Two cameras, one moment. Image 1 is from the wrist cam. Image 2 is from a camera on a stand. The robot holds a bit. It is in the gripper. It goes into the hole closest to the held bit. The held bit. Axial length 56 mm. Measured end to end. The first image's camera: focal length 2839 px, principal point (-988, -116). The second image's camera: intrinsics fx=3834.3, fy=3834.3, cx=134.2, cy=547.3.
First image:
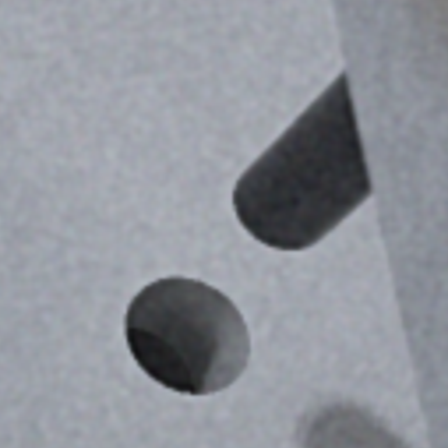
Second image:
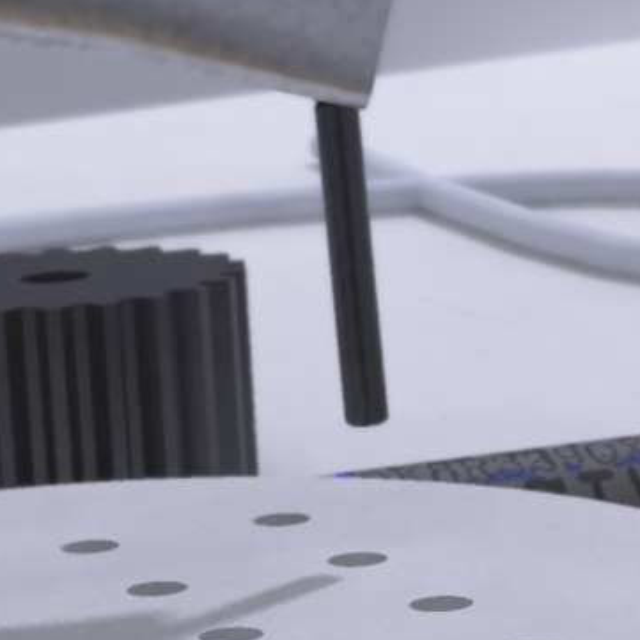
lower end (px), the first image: (279, 207)
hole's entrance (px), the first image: (187, 335)
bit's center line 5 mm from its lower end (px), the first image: (328, 162)
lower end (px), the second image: (367, 423)
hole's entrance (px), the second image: (357, 559)
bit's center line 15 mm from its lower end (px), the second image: (348, 231)
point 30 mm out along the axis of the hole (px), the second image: (336, 177)
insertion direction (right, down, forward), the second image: [0.07, 0.97, 0.23]
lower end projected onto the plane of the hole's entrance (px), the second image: (374, 557)
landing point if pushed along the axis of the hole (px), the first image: (180, 301)
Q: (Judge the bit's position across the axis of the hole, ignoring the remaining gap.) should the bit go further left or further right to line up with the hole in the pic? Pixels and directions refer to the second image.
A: further left
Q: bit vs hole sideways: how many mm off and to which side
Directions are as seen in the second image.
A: 1.4 mm, right
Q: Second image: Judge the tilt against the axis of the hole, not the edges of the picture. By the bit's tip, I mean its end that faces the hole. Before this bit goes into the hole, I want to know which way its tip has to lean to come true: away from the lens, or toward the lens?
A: Away from the lens
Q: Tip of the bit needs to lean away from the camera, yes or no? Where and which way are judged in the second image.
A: Yes
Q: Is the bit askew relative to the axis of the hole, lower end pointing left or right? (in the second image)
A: right
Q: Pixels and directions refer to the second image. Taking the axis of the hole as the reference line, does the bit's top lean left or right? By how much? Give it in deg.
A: left, 2 degrees
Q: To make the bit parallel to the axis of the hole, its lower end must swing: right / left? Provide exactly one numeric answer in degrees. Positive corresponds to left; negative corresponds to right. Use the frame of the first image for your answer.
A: 2
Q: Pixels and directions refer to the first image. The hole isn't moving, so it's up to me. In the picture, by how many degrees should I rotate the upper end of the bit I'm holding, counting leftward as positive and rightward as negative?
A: -2°
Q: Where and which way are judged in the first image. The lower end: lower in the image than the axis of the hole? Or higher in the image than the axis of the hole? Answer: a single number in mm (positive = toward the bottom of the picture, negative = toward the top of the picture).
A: -1.4
